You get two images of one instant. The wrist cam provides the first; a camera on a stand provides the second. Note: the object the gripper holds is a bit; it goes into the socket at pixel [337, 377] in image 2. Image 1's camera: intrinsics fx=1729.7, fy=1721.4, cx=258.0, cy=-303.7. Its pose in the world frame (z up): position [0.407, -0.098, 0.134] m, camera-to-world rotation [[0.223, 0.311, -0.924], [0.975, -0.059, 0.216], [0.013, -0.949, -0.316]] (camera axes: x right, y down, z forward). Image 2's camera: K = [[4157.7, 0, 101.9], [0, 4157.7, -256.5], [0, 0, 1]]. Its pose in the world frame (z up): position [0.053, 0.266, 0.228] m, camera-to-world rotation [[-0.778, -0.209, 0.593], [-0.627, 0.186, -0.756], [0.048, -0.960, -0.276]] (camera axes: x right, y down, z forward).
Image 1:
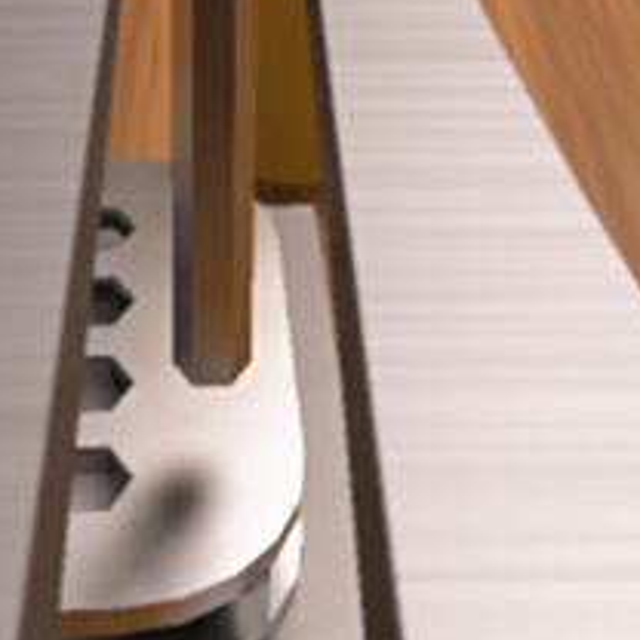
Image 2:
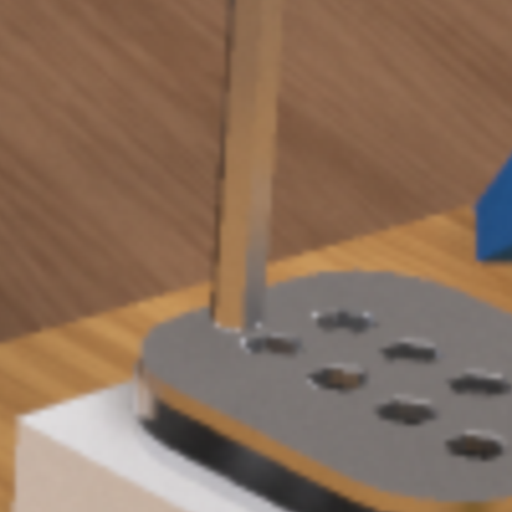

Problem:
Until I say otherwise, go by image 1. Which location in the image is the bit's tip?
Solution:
(212, 366)
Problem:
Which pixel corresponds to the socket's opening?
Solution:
(88, 383)
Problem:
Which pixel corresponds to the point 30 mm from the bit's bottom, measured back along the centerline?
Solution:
(213, 23)
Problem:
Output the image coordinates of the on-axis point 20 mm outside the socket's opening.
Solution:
(83, 174)
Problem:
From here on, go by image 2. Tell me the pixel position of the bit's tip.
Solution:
(236, 322)
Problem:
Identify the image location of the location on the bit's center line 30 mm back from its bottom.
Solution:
(251, 65)
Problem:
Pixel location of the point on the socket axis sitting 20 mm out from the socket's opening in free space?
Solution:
(349, 208)
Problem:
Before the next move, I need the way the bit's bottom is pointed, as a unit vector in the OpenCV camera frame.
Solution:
[-0.05, 0.96, 0.28]
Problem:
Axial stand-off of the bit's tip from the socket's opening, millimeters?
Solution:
6.8 mm
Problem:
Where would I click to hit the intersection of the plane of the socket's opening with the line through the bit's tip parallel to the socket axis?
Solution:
(232, 378)
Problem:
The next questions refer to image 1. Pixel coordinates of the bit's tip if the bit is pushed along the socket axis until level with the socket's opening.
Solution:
(211, 436)
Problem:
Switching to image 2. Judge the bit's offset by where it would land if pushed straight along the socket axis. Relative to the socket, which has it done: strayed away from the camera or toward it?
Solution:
toward
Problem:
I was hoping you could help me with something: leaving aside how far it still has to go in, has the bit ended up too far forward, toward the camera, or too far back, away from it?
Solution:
forward
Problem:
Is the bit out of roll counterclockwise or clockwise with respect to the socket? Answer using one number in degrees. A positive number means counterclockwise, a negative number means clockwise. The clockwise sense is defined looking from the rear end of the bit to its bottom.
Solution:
-2.1
